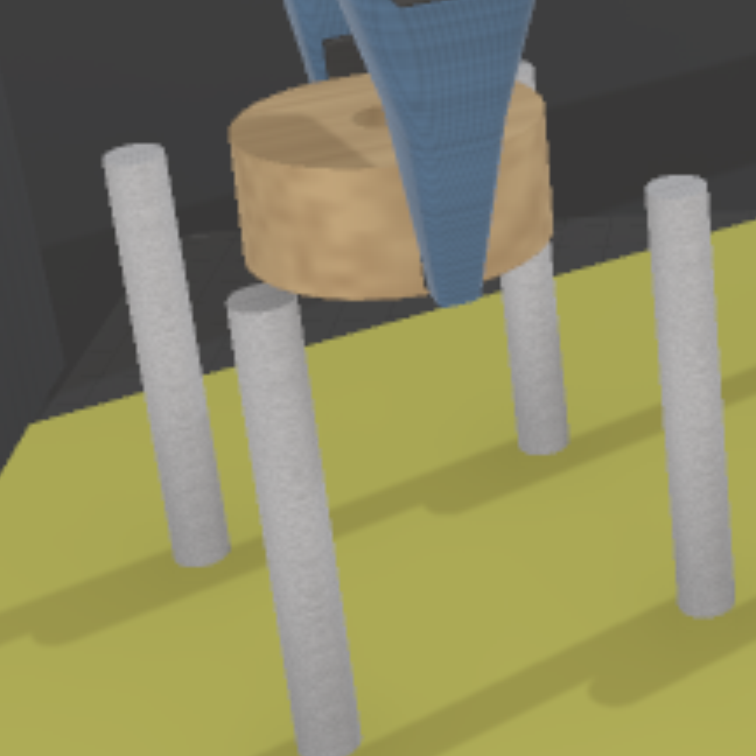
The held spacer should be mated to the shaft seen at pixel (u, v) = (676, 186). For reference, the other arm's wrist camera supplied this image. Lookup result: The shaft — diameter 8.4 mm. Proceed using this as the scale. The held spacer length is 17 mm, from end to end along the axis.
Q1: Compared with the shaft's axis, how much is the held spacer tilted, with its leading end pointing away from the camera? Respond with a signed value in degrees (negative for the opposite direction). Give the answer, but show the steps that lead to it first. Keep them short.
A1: If it were straight, the held spacer would be seen about 66° from end-on
It's seen about 69° from end-on
Its back end leans 69 - 66 = 3° away from the camera, so its leading end points toward the camera
Final answer: -3

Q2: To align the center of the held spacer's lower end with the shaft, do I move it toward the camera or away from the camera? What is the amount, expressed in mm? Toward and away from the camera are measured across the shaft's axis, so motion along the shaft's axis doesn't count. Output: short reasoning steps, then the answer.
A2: Leading end at x=401, y=240, shaft at x=676, y=186
Gap along the axis ≈ 2.7 mm
Pushed straight on, it lands at x=403, y=260
Its miss has a component of 45.8 px toward the camera
Scale that way ≈ 3.09 px/mm
Offset = 45.8 / 3.09 = 14.8 mm
Final answer: away, 14.8 mm
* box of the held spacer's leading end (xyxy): [245, 187, 553, 301]
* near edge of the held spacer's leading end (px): x=397, y=299
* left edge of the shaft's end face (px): x=645, y=190
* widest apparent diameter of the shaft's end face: 62 px
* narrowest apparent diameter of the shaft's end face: 24 px
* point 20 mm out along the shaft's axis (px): x=665, y=46
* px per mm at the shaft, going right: 7.5
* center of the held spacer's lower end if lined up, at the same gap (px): x=674, y=168
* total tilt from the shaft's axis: 3 degrees
